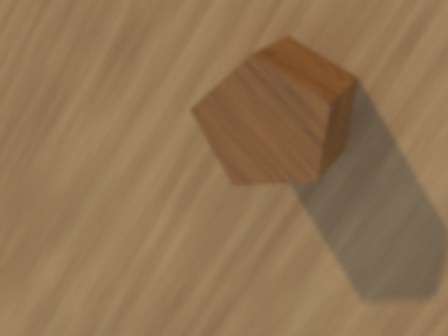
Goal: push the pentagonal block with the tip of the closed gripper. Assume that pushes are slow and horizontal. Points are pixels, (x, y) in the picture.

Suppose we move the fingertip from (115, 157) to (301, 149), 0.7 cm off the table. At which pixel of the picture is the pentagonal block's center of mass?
(282, 113)

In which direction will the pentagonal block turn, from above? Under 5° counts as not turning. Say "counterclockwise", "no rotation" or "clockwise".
counterclockwise
